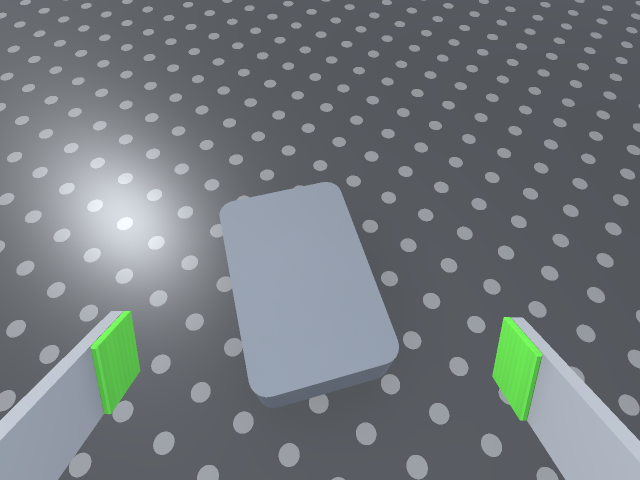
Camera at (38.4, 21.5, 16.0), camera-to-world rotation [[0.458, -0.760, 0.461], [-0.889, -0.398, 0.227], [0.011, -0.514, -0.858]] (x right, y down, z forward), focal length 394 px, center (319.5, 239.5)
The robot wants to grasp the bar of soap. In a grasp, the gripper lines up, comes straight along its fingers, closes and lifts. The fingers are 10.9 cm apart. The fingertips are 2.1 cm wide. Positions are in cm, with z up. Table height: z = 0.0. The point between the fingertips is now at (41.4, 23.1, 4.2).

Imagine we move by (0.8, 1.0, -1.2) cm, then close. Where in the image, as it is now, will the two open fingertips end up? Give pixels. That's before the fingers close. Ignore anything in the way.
(143, 317) and (459, 322)

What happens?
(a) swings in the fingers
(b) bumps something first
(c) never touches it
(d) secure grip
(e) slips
d

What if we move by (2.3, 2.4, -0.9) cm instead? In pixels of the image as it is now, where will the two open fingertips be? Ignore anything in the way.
(137, 261) and (437, 266)

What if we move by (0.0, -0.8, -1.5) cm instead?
(173, 365) and (502, 371)

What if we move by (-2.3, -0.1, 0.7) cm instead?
(69, 410) and (488, 416)

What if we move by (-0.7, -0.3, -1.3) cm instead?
(144, 374) and (484, 380)

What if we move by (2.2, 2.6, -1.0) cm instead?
(130, 264) and (430, 269)

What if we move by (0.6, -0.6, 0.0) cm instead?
(163, 333) and (520, 339)

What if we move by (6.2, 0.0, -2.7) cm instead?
(256, 233) and (508, 237)
